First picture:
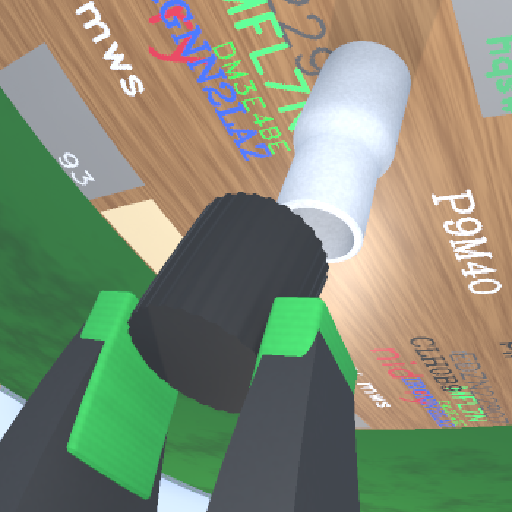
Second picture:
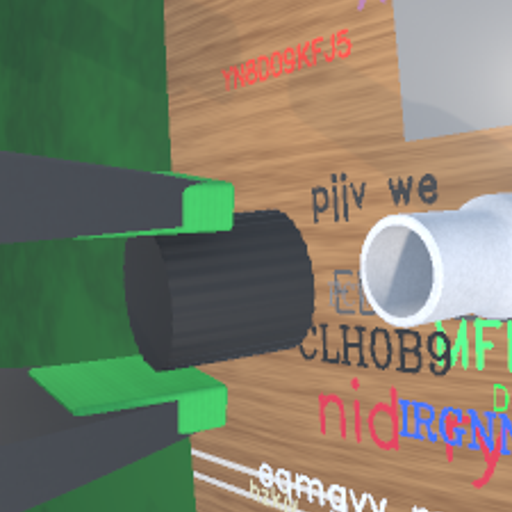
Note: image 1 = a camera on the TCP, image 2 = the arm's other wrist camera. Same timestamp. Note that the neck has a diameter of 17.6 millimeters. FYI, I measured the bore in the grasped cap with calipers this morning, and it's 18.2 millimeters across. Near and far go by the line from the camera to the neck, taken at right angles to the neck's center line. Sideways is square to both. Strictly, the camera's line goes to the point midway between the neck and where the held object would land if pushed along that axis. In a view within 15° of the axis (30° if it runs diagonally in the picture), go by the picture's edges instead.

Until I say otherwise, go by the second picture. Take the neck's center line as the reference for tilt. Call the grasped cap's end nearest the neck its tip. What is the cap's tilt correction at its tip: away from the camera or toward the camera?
The tip needs 11° away from the camera.
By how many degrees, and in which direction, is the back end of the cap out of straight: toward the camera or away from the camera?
11°, away from the camera
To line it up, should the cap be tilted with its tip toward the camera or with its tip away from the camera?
Tilt it 11° with its tip away from the camera.
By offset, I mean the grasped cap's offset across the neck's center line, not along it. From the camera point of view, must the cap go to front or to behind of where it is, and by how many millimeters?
To front, 12.3 mm
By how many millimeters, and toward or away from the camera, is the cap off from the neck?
12.3 mm away from the camera.
